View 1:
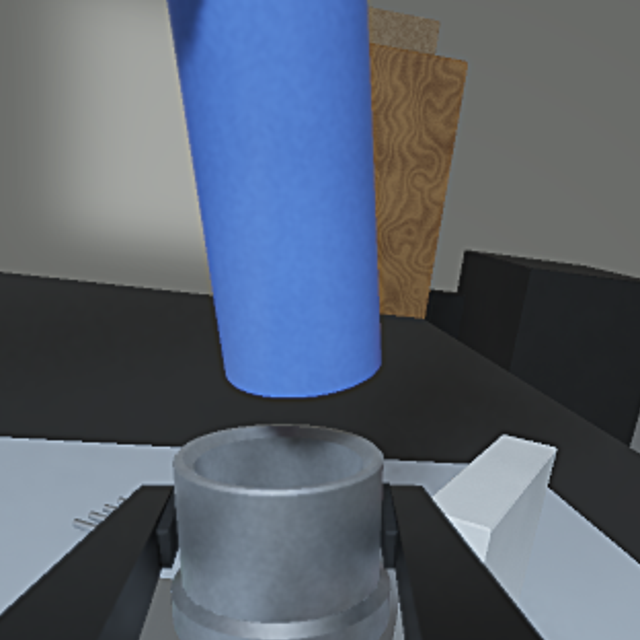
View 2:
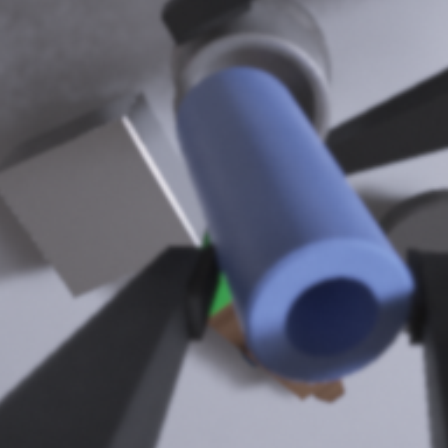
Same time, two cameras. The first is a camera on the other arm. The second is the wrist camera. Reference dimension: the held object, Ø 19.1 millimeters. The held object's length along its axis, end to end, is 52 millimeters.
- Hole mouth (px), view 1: (279, 453)
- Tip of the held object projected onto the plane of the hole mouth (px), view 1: (304, 450)
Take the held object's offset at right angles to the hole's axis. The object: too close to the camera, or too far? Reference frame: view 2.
Too close
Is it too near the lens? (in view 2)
Yes
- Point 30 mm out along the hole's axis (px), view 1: (273, 197)
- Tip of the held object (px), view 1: (303, 363)
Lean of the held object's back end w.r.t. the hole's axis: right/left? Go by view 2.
Right
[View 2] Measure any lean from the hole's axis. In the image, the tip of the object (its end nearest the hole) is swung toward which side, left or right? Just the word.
left
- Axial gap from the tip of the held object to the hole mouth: 11.1 mm
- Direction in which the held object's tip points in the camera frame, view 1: [0.07, 0.84, 0.54]
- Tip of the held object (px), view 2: (237, 127)
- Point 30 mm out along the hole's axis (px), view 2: (255, 198)
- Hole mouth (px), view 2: (253, 112)
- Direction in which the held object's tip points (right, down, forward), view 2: [-0.33, -0.54, 0.78]
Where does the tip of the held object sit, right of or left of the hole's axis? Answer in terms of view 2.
Left
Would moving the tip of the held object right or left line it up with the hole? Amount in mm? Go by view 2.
Right, 2.5 mm
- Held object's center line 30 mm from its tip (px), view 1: (276, 85)
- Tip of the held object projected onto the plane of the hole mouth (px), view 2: (238, 99)
